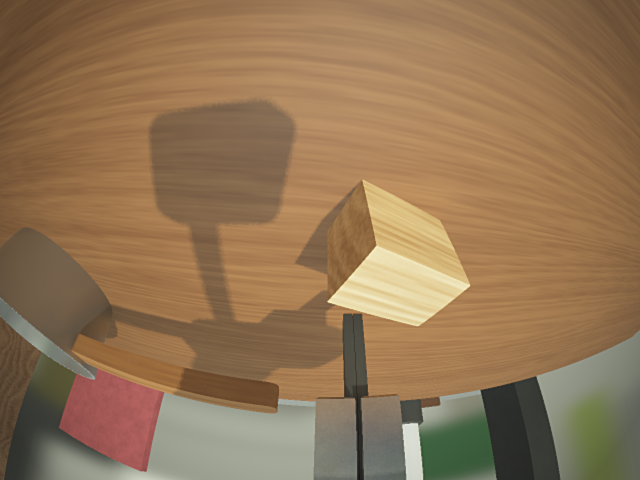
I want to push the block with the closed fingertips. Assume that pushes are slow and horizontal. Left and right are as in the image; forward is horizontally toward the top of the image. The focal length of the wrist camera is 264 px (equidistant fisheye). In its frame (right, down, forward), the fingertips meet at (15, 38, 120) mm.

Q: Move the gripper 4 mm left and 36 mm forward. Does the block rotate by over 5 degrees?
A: Yes.
